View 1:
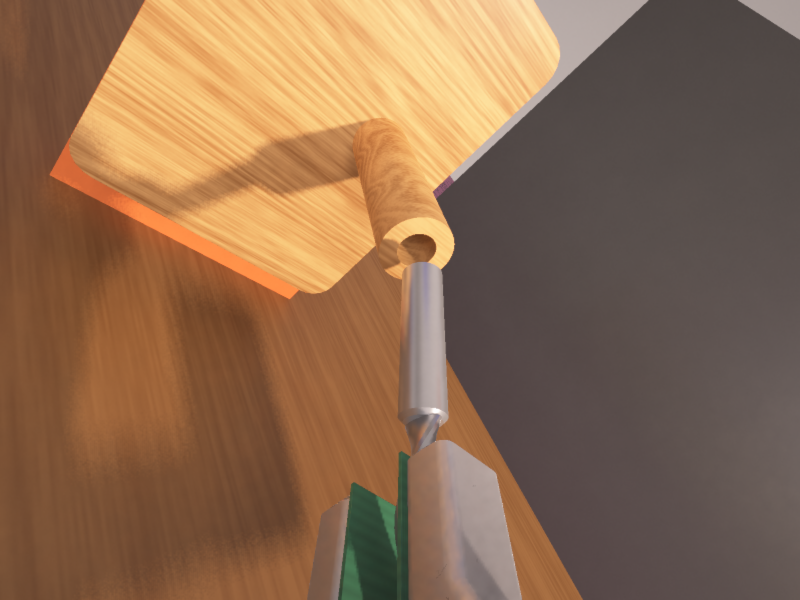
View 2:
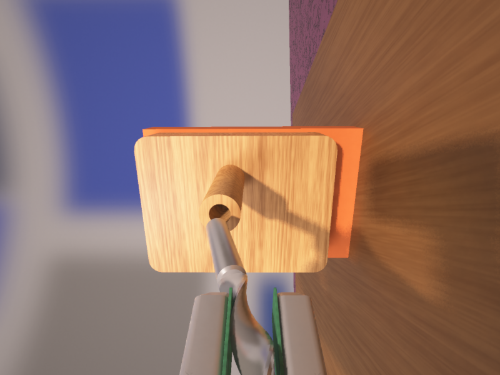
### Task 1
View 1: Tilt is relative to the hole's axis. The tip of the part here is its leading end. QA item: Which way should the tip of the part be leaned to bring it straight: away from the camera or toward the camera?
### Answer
The tip should be leaned 6° away from the camera.

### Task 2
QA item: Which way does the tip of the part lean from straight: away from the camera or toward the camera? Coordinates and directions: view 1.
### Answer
The tip leans 6° toward the camera.

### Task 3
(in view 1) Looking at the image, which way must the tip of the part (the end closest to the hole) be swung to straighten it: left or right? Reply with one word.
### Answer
left

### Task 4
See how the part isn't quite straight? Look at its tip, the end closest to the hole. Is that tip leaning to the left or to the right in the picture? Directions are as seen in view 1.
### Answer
Right

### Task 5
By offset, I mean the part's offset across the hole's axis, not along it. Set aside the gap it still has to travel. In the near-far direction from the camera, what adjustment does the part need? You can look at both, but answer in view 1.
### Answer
Move it farther from the camera.

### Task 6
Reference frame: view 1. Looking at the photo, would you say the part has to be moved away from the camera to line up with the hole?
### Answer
Yes
